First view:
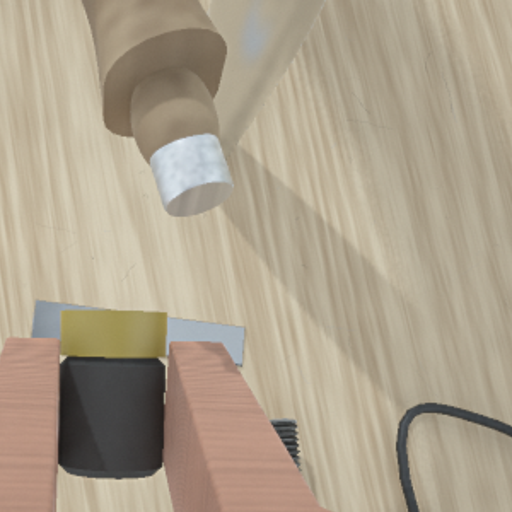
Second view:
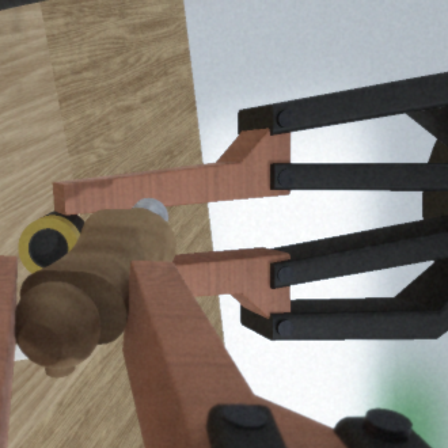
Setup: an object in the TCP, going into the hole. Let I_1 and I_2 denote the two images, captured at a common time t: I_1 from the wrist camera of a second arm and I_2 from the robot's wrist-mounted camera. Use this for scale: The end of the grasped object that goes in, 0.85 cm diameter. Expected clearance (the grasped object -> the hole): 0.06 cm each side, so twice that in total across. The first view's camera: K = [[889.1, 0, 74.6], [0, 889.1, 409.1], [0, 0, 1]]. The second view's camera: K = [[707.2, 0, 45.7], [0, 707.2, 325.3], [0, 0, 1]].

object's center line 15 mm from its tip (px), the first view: (163, 89)
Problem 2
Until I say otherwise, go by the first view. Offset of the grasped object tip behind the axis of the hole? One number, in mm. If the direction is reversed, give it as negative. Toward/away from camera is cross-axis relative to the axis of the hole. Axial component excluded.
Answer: -26.0
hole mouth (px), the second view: (48, 248)
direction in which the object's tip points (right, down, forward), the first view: [0.26, 0.94, -0.22]
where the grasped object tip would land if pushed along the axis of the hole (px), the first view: (196, 306)
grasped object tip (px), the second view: (150, 214)
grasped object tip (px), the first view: (199, 199)
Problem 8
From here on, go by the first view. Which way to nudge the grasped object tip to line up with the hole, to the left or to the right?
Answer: left
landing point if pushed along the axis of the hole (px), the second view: (152, 209)
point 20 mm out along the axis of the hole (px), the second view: (32, 261)
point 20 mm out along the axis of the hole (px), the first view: (117, 174)
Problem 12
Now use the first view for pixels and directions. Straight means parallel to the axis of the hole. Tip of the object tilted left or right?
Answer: Right
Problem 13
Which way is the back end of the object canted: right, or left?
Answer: It's canted left.
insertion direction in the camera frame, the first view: [-0.02, 1.00, 0.08]
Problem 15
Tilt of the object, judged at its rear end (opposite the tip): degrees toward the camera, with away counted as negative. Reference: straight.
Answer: -16.5°
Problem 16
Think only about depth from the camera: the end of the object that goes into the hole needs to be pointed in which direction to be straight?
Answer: Away from the camera
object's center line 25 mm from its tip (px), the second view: (111, 261)
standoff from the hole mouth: 12.4 mm
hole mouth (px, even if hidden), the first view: (114, 311)
